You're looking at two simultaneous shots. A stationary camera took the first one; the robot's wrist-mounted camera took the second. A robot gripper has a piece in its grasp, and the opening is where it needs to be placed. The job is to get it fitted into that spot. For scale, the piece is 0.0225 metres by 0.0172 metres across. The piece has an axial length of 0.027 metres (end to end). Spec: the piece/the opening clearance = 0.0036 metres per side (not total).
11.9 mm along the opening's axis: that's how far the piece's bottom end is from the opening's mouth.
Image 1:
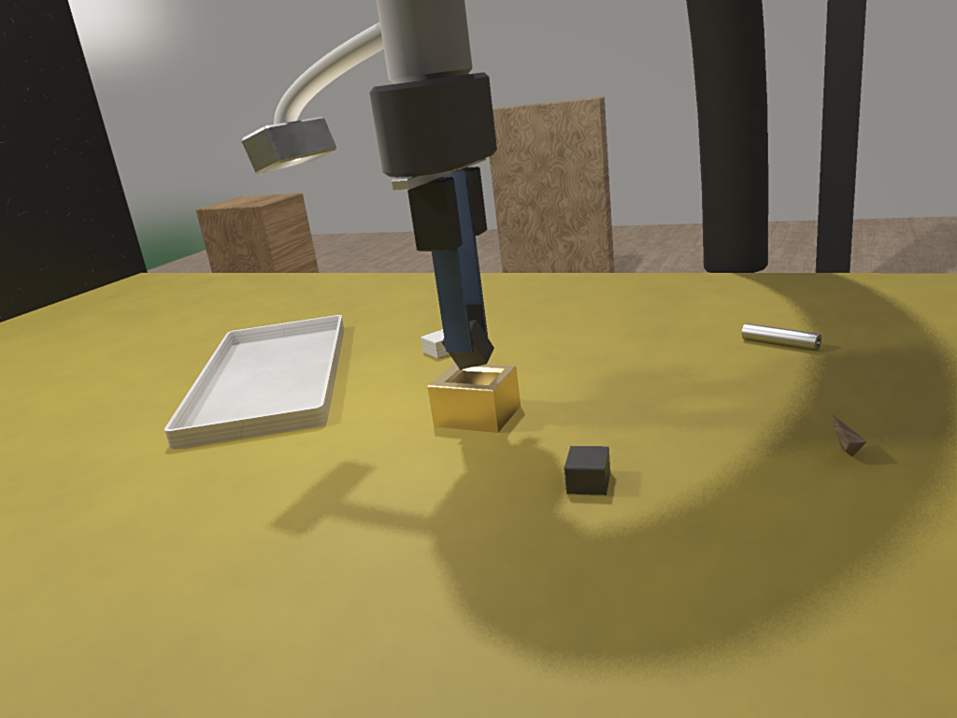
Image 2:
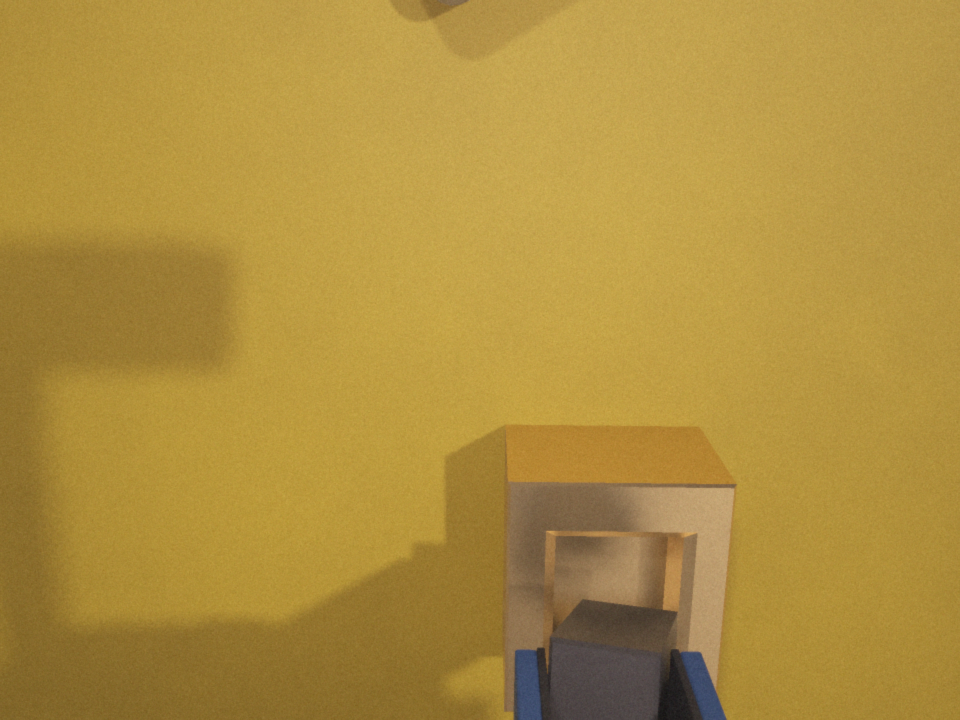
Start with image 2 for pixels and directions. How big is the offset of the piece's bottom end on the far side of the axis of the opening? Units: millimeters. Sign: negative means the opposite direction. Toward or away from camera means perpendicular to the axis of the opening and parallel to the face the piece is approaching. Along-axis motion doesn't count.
3.9

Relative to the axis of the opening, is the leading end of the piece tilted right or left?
right

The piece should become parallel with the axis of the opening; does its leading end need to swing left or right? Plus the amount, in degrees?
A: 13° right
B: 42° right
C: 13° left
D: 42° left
C

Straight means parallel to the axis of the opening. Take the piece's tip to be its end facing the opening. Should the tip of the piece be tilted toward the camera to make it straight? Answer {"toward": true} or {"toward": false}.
{"toward": true}
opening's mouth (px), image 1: [474, 375]
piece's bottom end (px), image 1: [477, 359]
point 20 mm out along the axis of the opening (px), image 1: [471, 348]
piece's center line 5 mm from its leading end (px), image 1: [474, 354]
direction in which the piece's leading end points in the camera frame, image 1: [0.48, 0.74, 0.46]
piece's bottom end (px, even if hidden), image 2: [626, 666]
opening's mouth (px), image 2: [617, 611]
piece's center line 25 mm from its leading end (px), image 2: [601, 715]
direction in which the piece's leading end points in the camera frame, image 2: [0.30, 0.02, 0.95]
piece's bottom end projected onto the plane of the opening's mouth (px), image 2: [617, 629]
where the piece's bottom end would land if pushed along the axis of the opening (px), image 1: [479, 375]

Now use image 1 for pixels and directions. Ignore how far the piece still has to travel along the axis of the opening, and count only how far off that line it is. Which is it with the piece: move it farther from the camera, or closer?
Move it farther from the camera, 1.6 mm.

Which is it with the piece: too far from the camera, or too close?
Too close to the camera, 1.6 mm.
